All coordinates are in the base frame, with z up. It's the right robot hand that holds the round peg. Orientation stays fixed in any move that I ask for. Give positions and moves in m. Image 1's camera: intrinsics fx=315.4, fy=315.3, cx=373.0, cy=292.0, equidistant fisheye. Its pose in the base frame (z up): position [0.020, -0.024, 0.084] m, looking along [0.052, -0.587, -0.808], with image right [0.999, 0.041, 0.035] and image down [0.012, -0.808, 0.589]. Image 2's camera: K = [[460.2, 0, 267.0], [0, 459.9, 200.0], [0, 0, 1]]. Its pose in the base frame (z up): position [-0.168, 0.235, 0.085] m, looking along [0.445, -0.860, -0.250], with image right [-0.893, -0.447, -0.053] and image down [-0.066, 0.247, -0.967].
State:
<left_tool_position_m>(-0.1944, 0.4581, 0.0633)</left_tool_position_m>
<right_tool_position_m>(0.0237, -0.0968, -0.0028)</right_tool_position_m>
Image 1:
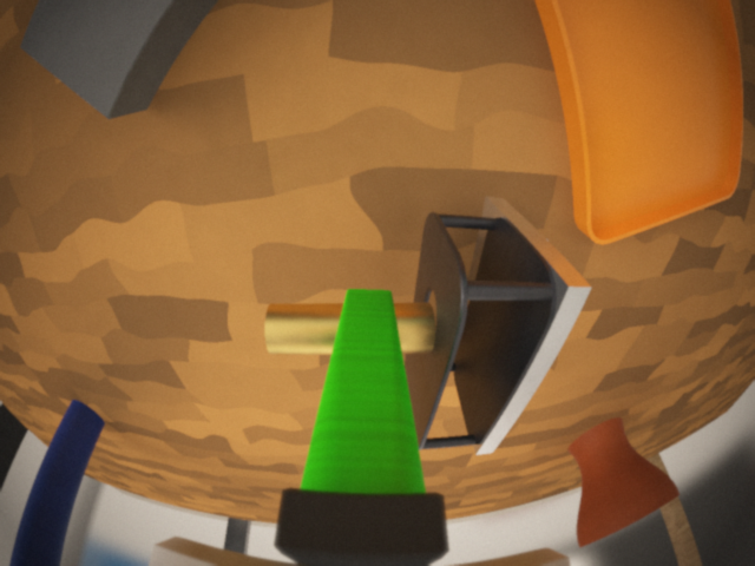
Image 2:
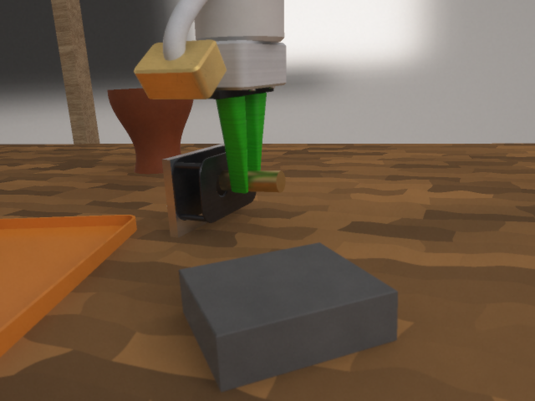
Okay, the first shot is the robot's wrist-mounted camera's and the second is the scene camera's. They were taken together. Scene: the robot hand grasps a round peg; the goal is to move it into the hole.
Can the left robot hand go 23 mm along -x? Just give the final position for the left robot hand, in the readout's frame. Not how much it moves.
(-0.2174, 0.4581, 0.0633)
